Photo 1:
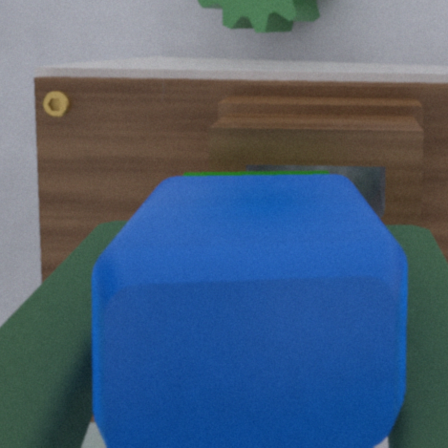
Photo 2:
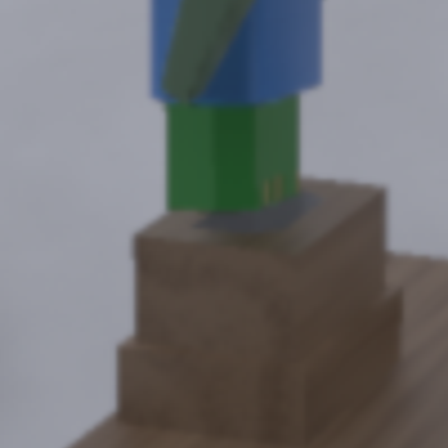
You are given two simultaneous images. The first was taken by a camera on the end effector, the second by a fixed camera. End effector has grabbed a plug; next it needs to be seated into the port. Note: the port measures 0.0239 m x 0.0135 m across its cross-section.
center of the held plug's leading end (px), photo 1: x=257, y=209
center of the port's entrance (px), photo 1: x=315, y=204
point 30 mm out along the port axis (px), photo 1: x=303, y=274
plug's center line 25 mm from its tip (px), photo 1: x=256, y=257
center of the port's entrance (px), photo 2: x=263, y=209
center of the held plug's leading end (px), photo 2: x=238, y=200
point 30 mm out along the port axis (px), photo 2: x=263, y=18
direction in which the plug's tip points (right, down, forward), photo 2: [-0.01, 0.99, 0.10]
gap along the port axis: 4 mm
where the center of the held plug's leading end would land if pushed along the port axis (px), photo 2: x=238, y=227
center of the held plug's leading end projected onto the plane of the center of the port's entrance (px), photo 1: x=260, y=202
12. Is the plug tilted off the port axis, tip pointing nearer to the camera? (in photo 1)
no
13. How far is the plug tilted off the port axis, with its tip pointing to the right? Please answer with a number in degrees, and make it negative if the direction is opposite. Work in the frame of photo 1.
-7
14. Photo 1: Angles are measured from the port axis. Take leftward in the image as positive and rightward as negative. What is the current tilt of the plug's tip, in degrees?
7°
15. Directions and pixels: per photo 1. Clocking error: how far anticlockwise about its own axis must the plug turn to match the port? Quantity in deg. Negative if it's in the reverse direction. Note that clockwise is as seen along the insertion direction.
0
